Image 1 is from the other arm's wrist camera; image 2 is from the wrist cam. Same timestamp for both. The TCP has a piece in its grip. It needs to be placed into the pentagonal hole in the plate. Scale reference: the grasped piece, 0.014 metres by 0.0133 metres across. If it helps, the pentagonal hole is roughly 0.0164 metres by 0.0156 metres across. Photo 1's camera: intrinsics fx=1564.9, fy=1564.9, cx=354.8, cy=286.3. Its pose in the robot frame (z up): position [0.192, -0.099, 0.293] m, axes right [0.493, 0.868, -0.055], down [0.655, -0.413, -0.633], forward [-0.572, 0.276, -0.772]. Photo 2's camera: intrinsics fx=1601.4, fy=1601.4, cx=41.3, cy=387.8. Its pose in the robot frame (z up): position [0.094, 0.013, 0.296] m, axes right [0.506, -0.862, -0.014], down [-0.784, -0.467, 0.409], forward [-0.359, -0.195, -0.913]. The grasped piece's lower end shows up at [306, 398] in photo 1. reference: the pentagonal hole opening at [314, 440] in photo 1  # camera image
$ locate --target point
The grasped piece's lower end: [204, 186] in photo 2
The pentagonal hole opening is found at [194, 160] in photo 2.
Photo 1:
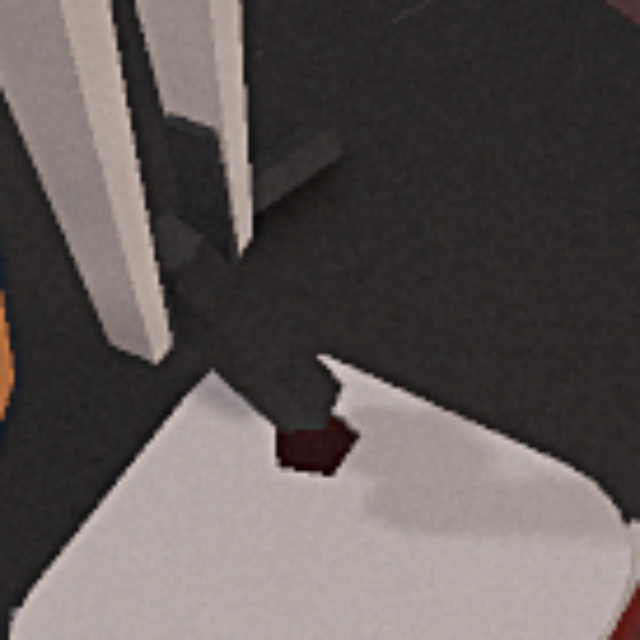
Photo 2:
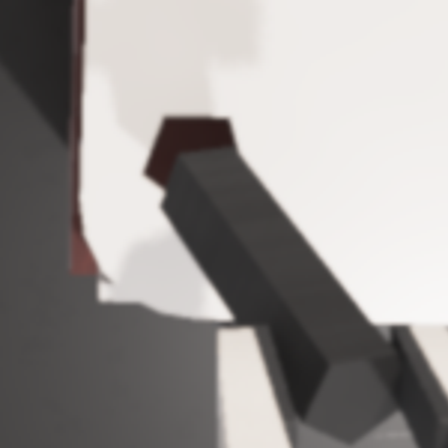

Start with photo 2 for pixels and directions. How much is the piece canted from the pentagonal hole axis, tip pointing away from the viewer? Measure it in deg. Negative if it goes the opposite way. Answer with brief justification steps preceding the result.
Tip at [204, 186]
50 mm back along its center line: [351, 390]
If it were straight, that would be at [238, 313]
The difference has a component of 115.7 px away from the viewer
At about 7.69 px/mm, that's 115.7 / 7.69 = 15.0 mm
Its tail end leans asin(15.0 / 50) = 17° that way, so its tip points toward the viewer
Answer: -17
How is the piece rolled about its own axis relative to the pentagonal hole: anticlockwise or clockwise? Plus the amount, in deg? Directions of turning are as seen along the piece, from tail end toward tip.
anticlockwise, 3°
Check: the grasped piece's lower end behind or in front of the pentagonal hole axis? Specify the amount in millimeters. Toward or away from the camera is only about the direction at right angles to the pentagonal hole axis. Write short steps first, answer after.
Photo 2: tip at [204, 186], pentagonal hole at [194, 160]
Photo 1: tip at [306, 398], pentagonal hole at [314, 440]
Let g be the gap along the axis, d the offset away from photo 2's camera, and s the offset to the right in photo 2
s ≈ 0.4 mm
In photo 2 it looks 4.0 mm out along the axis: 0.29 g + 0.96 d = 4.0
In photo 1 it looks 7.2 mm out along the axis: 0.56 g + 0.3 d - 0.77 s = 7.2
Solving: g = 13.3 mm, d = 0.1 mm
Answer: behind, 0.1 mm
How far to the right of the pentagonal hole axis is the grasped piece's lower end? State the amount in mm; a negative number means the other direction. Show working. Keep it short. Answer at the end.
Tip at [204, 186], pentagonal hole at [194, 160]
Gap along the axis ≈ 13.3 mm
Pushed straight in, it lands at [197, 161]
Its miss has a component of 2.8 px to the right
Scale that way ≈ 6.62 px/mm
Offset = 2.8 / 6.62 = 0.4 mm
Answer: 0.4
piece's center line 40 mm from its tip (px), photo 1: [196, 291]
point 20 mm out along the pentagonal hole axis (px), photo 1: [305, 374]
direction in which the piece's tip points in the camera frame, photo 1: [0.39, 0.47, 0.79]
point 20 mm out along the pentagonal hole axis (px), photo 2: [204, 200]
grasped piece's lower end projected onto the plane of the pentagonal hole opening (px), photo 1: [312, 441]
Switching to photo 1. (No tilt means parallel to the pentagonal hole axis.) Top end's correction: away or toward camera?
away
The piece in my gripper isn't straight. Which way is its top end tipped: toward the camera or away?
Toward the camera.
